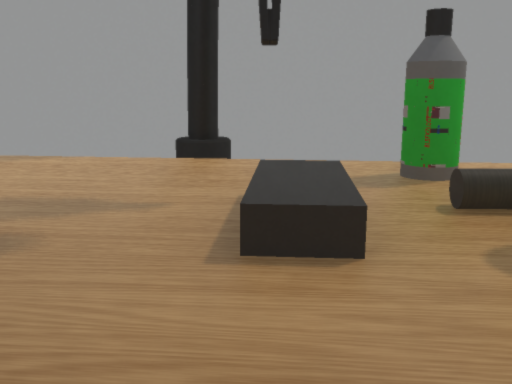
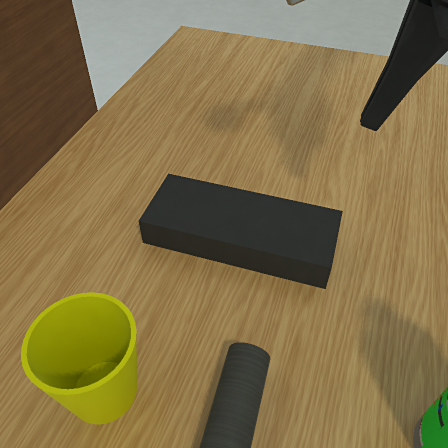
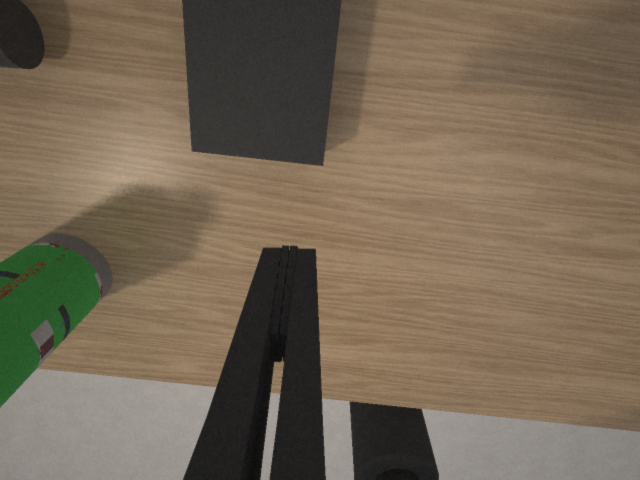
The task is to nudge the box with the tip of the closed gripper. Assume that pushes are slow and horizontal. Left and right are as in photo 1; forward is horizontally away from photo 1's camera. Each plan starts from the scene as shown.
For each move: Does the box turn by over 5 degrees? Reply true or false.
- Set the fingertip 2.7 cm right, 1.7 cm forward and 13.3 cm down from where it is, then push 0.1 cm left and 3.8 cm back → false
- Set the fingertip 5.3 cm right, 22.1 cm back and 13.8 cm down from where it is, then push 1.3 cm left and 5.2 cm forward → false
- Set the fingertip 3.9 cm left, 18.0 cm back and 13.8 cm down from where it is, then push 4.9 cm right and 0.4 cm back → true
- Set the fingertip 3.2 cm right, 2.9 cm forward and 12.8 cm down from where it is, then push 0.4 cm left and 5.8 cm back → false
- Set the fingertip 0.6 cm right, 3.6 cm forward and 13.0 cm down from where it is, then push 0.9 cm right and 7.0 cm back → false
